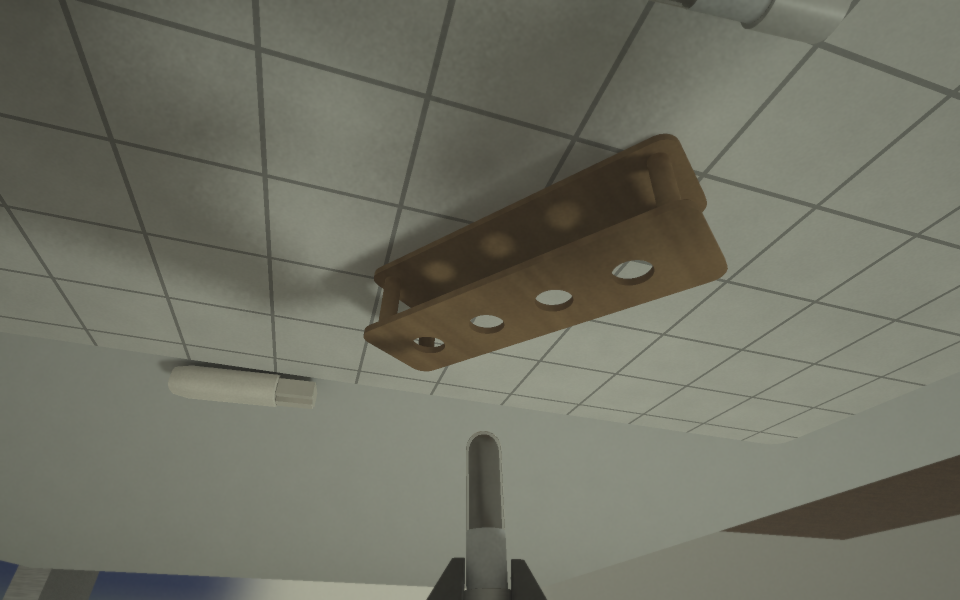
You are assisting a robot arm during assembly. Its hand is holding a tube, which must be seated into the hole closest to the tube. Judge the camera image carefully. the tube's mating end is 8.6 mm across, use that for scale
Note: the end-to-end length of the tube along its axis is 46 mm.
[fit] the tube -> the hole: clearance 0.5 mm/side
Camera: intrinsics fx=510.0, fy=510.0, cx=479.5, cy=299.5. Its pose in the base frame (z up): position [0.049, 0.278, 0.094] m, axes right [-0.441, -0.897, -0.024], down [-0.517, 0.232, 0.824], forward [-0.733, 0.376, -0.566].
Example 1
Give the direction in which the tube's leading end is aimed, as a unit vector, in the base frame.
[0.02, 0.04, -1.00]

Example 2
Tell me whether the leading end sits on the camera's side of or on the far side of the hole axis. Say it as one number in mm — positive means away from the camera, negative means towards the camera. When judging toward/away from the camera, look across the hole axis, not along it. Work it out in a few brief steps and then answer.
Leading end at x=483, y=432, hole at x=486, y=324
Gap along the axis ≈ 27.7 mm
Pushed straight in, it lands at x=485, y=334
Its miss has a component of 9.8 px away from the camera
Scale that way ≈ 1.91 px/mm
Offset = 9.8 / 1.91 = 5.1 mm
Answer: 5.1

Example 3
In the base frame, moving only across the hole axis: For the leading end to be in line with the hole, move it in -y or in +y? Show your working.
Move right ≈ 0.3 mm, along [-0.44, -0.90, 0.00]
Move away from the camera ≈ -5.1 mm, along [-0.90, 0.44, 0.00]
y: 0.3 × -0.9 + -5.1 × 0.44 = -2.5 mm
Answer: -y

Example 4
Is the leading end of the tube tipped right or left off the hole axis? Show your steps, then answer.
Leading end at x=483, y=432
30 mm back along its center line: x=486, y=569
If it were straight, that would be at x=480, y=570
The difference has a component of 6.3 px right
At about 4.74 px/mm, that's 6.3 / 4.74 = 1.3 mm
Its back end leans asin(1.3 / 30) = 2° that way, so its leading end points left
Answer: Left

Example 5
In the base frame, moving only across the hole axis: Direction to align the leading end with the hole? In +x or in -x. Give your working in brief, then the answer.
Move right ≈ 0.3 mm, along [-0.44, -0.90, 0.00]
Move away from the camera ≈ -5.1 mm, along [-0.90, 0.44, 0.00]
x: 0.3 × -0.44 + -5.1 × -0.9 = 4.5 mm
Answer: +x
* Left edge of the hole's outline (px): x=468, y=324
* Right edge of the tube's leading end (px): x=491, y=431
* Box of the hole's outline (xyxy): [468, 315, 504, 333]
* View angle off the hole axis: 58°
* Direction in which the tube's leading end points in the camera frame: [-0.02, -0.82, 0.57]
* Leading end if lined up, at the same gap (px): x=484, y=424
